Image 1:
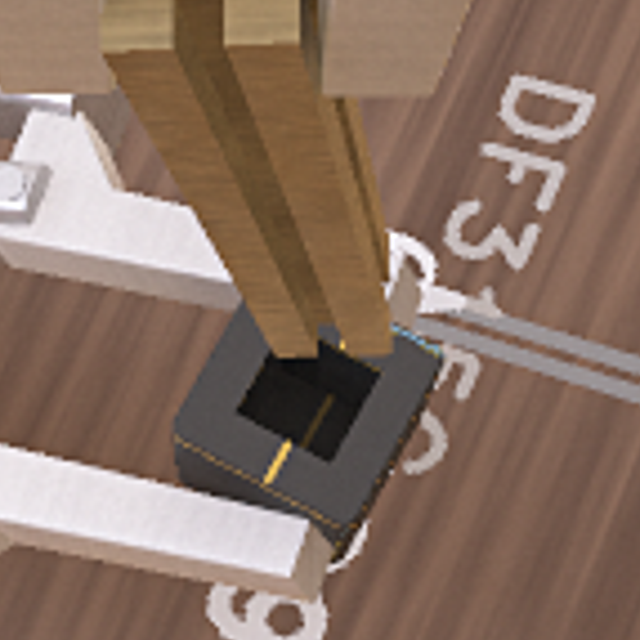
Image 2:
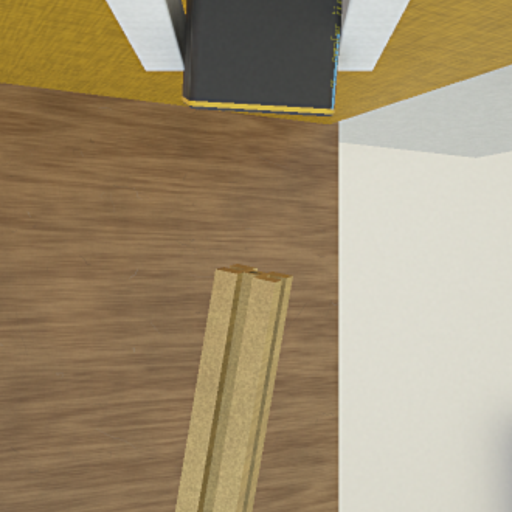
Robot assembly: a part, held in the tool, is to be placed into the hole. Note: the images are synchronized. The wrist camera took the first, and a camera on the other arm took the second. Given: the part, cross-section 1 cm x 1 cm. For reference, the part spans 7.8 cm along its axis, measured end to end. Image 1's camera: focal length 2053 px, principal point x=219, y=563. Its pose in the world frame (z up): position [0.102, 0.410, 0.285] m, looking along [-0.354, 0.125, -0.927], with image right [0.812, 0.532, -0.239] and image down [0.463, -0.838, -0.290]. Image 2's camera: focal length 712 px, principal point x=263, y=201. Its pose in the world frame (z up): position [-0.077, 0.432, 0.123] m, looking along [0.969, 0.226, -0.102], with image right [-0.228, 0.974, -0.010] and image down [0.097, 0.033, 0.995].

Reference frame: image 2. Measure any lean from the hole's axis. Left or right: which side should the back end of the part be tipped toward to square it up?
Right
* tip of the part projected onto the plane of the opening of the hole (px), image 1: x=319, y=374
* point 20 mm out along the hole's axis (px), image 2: x=245, y=234
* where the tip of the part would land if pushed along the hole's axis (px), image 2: x=265, y=109
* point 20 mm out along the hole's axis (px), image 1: x=317, y=338
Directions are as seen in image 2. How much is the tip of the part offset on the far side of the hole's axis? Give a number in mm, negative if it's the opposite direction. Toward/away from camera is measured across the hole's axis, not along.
0.4
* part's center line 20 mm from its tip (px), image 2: x=235, y=392
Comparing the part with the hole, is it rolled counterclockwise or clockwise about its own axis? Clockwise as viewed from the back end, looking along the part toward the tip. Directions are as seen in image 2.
counterclockwise
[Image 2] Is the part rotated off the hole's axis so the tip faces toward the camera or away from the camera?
away
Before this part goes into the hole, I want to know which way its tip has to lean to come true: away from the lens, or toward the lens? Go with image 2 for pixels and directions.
Toward the lens
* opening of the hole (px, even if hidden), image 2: x=252, y=109
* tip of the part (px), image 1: x=333, y=299
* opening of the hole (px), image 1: x=308, y=391
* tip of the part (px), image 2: x=255, y=272
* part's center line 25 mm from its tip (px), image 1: x=305, y=226
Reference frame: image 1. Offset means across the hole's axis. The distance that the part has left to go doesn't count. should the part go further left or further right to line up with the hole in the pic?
further left
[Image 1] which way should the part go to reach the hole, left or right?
left
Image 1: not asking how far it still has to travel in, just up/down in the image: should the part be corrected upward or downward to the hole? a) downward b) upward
a
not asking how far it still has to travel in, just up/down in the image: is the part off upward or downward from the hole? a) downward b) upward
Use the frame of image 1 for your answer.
b
